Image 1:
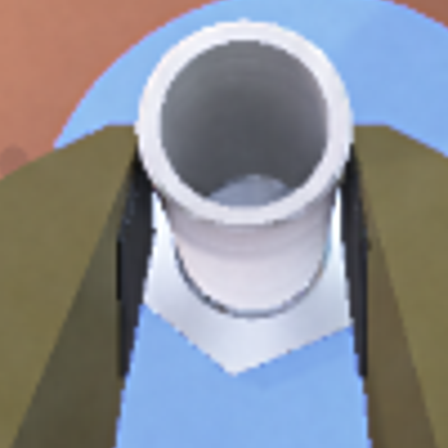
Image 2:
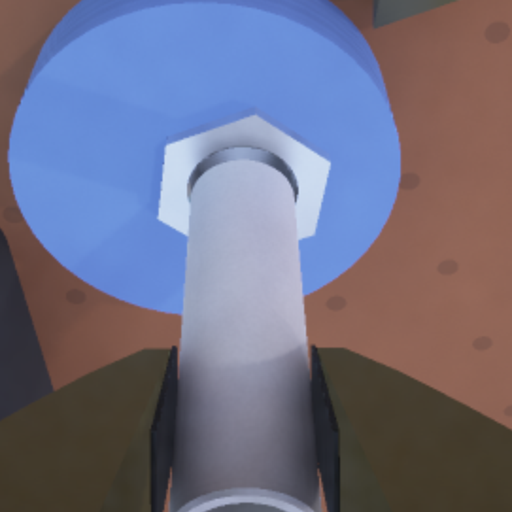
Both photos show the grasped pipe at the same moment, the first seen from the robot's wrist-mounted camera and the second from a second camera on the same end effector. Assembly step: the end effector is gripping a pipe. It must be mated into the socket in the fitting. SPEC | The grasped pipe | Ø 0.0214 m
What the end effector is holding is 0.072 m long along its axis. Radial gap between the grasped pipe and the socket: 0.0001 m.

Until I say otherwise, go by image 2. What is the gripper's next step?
It's lined up and straight, so slide it straight in.
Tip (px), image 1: (252, 233)
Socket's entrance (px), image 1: (252, 237)
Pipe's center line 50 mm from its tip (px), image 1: (247, 165)
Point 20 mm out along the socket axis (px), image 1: (251, 214)
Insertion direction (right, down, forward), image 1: [0.00, 0.36, 0.93]
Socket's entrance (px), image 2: (242, 191)
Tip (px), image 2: (242, 201)
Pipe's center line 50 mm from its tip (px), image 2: (244, 406)
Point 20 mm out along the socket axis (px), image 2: (242, 258)
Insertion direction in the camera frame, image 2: [0.01, -0.51, 0.86]
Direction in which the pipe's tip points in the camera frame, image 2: [0.00, -0.52, 0.86]
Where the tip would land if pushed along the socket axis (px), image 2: (242, 191)
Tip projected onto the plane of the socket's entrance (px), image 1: (252, 237)
